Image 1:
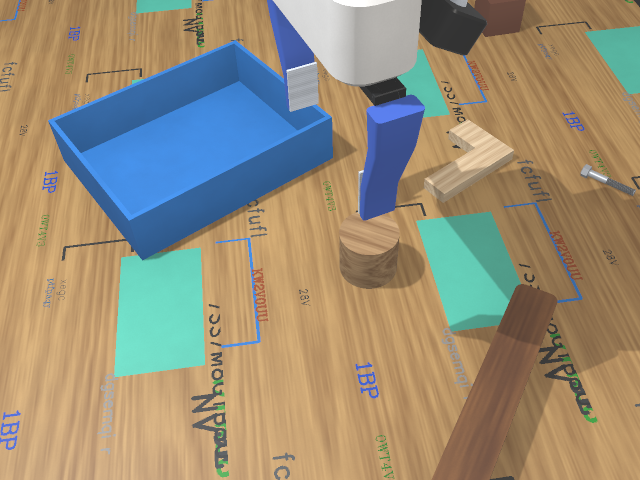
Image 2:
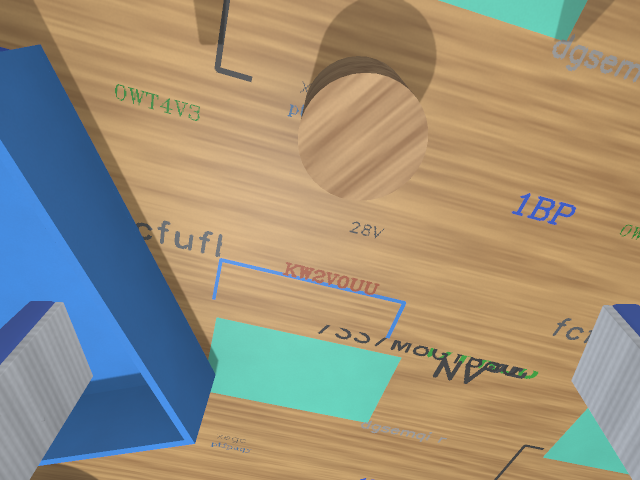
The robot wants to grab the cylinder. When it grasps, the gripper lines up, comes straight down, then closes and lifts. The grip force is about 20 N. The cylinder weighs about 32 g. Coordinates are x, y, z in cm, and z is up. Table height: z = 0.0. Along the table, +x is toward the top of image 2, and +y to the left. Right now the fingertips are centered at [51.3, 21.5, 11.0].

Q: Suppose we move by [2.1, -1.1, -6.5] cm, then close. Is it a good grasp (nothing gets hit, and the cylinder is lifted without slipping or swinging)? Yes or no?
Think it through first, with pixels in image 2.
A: Open fingertips: [200, 144] and [534, 143]
Their height above the table: 4.5 cm
Way in: clear.
Between the pads: nothing. They close 0.7 cm short of it.
Answer: No

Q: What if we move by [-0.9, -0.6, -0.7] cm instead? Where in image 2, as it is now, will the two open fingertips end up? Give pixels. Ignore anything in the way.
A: [132, 346] and [581, 349]

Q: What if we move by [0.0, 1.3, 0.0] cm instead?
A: [20, 339] and [522, 343]

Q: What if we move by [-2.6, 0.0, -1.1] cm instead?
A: [130, 383] and [529, 387]
